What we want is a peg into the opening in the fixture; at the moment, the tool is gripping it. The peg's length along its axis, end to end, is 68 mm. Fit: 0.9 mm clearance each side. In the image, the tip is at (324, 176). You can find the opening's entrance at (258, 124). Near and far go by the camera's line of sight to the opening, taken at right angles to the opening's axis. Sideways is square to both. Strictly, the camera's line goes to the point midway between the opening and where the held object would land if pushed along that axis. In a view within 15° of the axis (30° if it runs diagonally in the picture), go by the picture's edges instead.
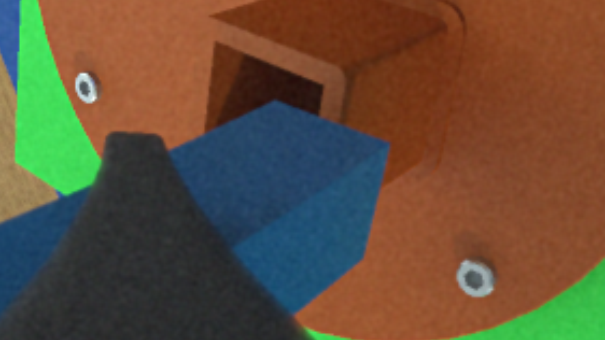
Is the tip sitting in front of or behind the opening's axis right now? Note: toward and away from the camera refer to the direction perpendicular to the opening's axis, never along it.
in front

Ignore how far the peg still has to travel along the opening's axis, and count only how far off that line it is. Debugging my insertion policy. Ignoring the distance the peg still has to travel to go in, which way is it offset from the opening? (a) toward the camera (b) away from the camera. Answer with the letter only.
a

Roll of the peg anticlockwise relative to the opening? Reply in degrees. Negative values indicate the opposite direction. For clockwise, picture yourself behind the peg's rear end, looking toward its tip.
0

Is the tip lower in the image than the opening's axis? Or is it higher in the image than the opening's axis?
lower

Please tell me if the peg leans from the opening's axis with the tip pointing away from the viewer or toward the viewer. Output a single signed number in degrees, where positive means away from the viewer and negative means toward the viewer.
+5

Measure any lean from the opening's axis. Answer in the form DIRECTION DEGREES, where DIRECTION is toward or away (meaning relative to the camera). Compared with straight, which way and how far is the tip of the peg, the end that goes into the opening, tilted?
away 5

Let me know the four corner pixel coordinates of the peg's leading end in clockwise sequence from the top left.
(286, 109), (384, 145), (361, 244), (269, 204)

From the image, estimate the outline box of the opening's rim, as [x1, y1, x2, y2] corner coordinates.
[201, 40, 324, 208]

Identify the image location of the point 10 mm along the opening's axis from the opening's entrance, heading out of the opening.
(197, 151)

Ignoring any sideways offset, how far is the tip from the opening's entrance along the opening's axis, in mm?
3.1 mm

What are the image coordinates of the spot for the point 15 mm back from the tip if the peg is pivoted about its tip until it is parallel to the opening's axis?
(227, 230)

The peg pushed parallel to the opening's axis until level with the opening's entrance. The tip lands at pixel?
(341, 166)
